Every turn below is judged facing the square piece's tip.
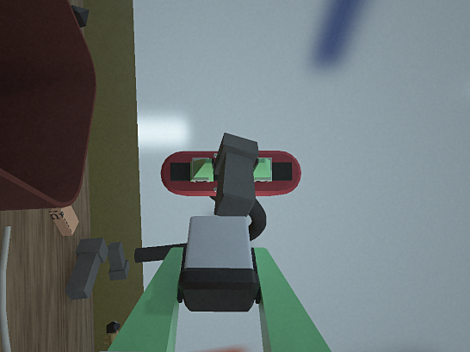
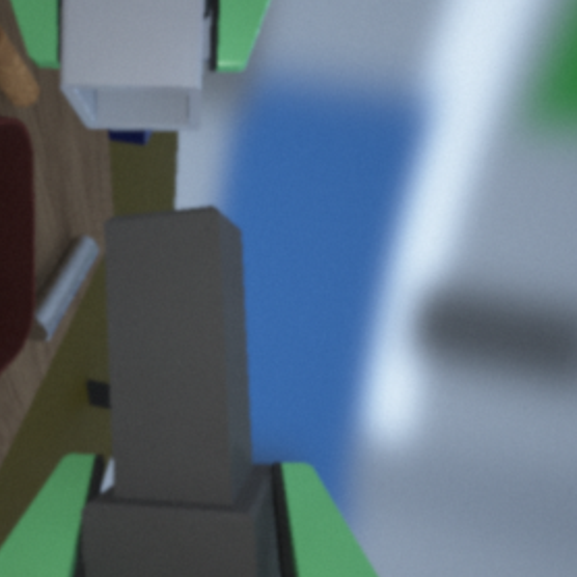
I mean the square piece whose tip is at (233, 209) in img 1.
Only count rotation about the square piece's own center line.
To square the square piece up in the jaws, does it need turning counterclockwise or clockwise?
Counterclockwise

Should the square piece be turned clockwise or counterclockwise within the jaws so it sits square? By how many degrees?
16.0° counterclockwise
